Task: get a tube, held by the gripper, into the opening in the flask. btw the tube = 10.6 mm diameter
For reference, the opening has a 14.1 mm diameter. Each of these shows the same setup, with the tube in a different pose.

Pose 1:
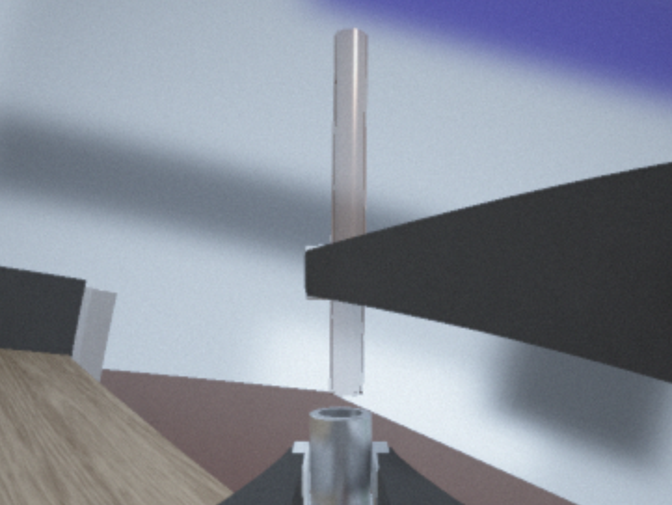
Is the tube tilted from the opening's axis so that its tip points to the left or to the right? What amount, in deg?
1° left
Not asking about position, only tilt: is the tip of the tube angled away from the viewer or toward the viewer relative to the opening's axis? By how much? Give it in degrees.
1° toward
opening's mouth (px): [340, 412]
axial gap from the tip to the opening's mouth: 6.6 mm

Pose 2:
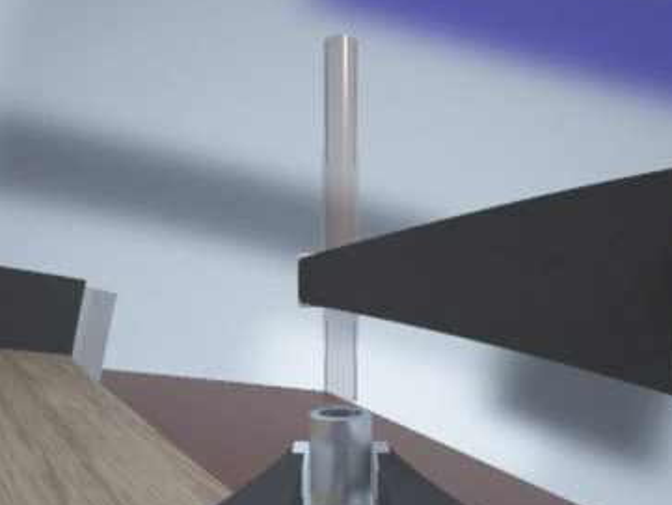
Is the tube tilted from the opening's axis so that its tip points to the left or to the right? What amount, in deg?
0°
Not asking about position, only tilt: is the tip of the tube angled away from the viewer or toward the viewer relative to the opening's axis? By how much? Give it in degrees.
0°
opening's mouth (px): [340, 412]
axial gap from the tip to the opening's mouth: 4.2 mm

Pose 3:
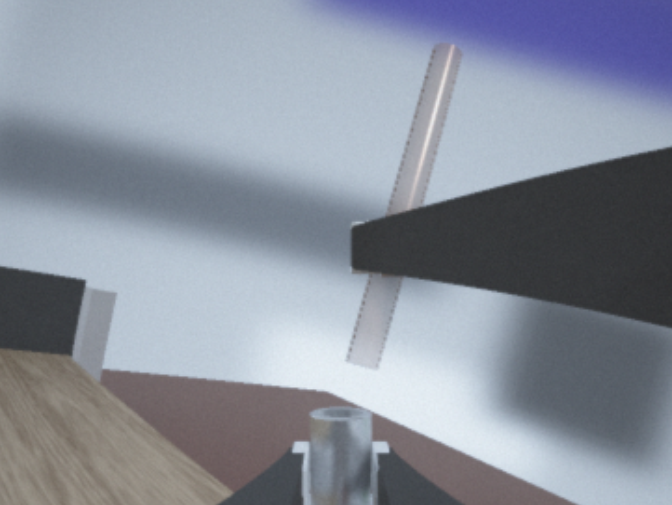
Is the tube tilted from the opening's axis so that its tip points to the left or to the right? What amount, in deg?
15° left
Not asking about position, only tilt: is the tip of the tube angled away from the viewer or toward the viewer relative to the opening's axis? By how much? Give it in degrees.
8° toward
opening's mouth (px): [340, 412]
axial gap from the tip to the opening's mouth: 14.8 mm
